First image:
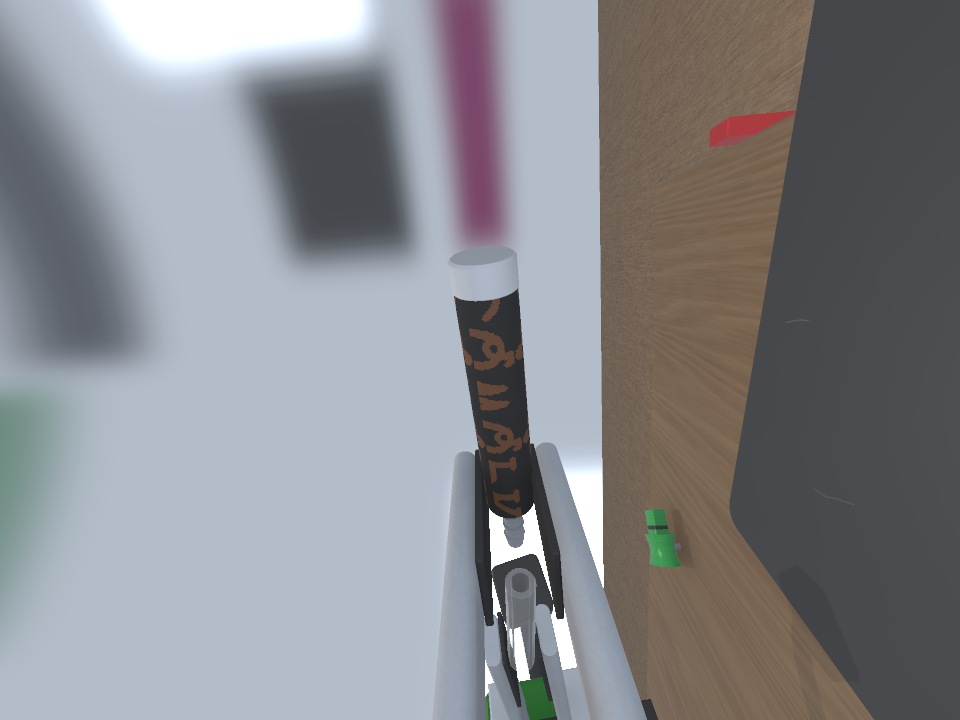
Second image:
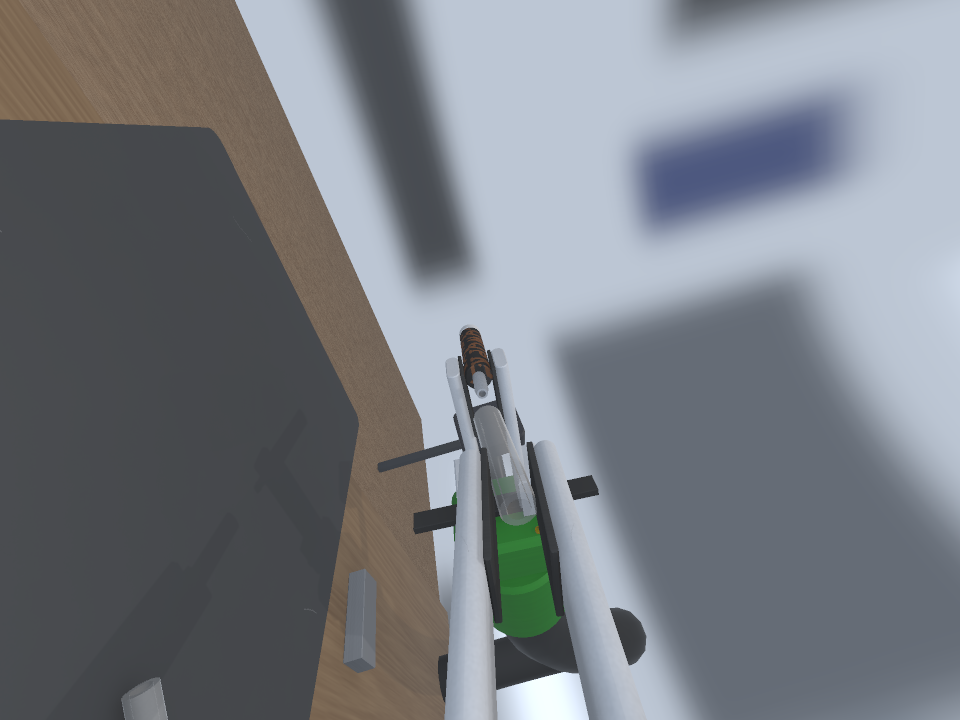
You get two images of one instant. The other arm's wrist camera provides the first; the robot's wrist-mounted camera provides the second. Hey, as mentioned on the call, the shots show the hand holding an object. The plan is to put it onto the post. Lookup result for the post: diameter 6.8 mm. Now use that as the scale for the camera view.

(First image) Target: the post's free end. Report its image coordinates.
x=515, y=540
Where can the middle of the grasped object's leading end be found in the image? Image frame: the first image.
x=520, y=582
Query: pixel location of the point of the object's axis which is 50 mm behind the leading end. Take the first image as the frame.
x=521, y=652
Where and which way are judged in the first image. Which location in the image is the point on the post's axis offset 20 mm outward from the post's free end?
x=519, y=576
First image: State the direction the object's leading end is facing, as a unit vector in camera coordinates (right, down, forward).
[-0.05, -0.87, -0.49]
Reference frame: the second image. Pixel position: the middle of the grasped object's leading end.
x=487, y=417
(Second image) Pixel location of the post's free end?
x=482, y=393
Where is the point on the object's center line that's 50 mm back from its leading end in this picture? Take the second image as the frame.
x=516, y=500
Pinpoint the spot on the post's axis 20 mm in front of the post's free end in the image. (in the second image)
x=486, y=414
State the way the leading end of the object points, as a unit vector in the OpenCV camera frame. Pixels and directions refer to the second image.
[-0.15, -0.33, 0.93]
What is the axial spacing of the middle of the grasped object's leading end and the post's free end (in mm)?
28 mm
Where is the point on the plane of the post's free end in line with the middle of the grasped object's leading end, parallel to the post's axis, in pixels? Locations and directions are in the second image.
x=481, y=389
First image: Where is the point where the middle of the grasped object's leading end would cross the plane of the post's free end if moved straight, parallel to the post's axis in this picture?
x=514, y=533
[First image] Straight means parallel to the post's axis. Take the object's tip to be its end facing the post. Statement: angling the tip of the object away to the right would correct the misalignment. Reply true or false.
false
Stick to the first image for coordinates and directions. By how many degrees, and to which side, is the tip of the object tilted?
4° to the right
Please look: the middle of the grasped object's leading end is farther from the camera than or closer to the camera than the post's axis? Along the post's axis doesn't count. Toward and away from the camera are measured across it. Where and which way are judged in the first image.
farther
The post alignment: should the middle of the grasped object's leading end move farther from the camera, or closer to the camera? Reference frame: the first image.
closer
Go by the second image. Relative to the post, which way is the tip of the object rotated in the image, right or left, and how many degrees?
Left, 4 degrees
